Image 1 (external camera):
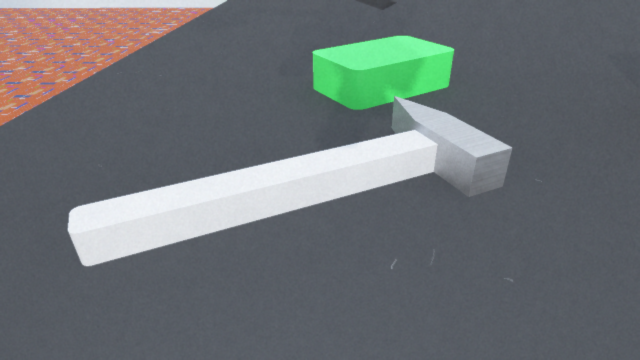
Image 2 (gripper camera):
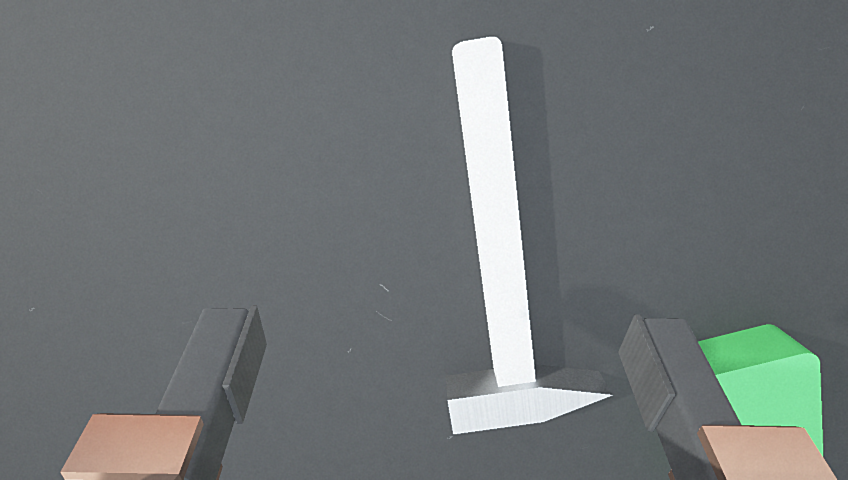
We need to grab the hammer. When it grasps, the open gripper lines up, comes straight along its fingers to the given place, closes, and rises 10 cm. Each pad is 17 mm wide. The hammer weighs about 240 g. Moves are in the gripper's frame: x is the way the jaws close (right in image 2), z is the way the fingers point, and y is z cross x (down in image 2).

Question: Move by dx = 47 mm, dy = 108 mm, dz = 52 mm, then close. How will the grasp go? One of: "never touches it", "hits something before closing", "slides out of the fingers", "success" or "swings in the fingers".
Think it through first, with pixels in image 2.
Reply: Open fingertips: (418, 391) and (625, 395)
Their height above the table: 14 mm
Way in: clear.
The fingers overlap it by 10 mm from their tips.
Width at the pads: 80 mm
Once gripped, the pads press on it head-on.
Weight: about 240 g
Center of mass: (509, 377)
The pads can hold that.
Answer: success

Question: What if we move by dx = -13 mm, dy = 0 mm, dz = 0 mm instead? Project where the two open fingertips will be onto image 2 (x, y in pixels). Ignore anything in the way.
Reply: (217, 324) and (581, 332)

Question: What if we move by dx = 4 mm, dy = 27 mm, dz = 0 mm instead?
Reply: (290, 381) and (614, 387)
